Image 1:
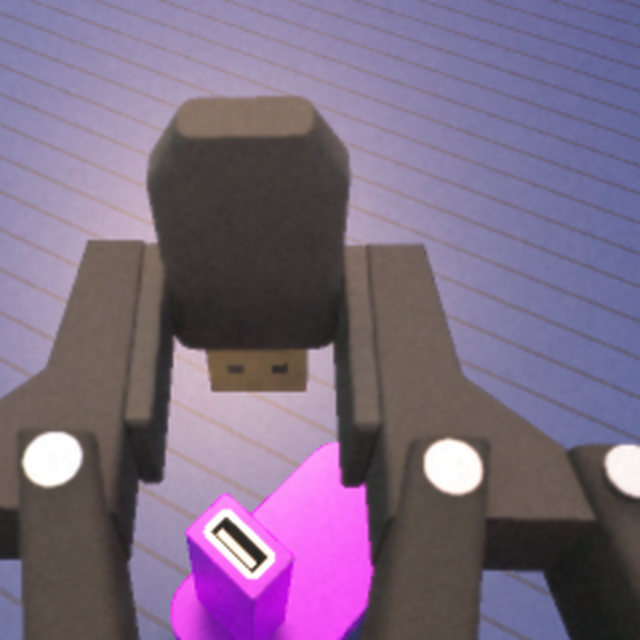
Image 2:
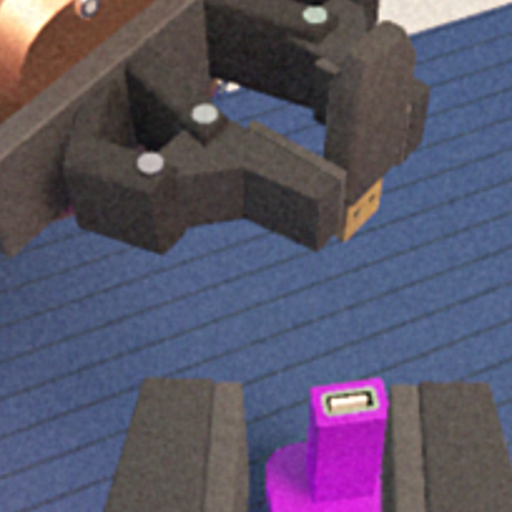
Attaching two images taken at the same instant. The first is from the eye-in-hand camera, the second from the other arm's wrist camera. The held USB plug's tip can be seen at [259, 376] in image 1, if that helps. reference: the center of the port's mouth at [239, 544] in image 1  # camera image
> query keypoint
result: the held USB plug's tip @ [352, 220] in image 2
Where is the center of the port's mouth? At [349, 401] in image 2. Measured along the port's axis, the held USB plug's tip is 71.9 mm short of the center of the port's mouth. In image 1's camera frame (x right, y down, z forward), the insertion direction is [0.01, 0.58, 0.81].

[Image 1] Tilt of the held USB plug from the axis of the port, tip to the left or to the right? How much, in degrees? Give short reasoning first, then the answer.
Tip at [259, 376]
30 mm back along its center line: [250, 218]
If it were straight, that would be at [263, 221]
The difference has a component of 12.7 px to the left
At about 10.32 px/mm, that's 12.7 / 10.32 = 1.2 mm
Its back end leans asin(1.2 / 30) = 2° that way, so its tip points to the right
Answer: right, 2 degrees
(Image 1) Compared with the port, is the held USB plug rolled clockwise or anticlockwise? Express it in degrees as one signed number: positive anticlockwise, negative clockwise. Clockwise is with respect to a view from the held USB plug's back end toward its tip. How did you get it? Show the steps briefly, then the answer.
Across its tip, its midline runs from [211, 377] to [306, 376]
Matched to the port, that would run from [225, 349] to [294, 405]
So it's rolled about 43° anticlockwise
Answer: 43
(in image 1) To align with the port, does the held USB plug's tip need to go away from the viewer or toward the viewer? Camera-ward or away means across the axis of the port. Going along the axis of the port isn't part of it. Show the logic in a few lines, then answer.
Image 1: tip at [259, 376], port at [239, 544]
Image 2: tip at [352, 220], port at [349, 401]
Let g be the gap along the axis, d the offset away from image 1's camera, and s the offset to the right in image 1
s ≈ 3.0 mm
In image 1 it looks 20.2 mm out along the axis: 0.32 g + 0.95 d - 0.03 s = 20.2
In image 2 it looks 36.5 mm out along the axis: 0.52 g - 0.41 d - 0.75 s = 36.5
Solving: g = 72.2 mm, d = -3.0 mm
Answer: away
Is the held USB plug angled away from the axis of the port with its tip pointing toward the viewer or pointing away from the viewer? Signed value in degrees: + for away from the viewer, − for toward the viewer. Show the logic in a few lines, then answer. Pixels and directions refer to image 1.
If it were straight, the held USB plug would be seen about 30° from end-on
It's seen about 31° from end-on
Its back end leans 31 - 30 = 1° away from the viewer, so its tip points toward the viewer
Answer: -1
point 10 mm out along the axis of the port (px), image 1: [239, 526]
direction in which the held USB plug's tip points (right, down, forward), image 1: [0.05, 0.59, 0.80]
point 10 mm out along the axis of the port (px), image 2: [352, 381]
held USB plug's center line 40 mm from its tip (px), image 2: [376, 55]
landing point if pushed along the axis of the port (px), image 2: [334, 403]
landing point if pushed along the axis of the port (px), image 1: [254, 558]
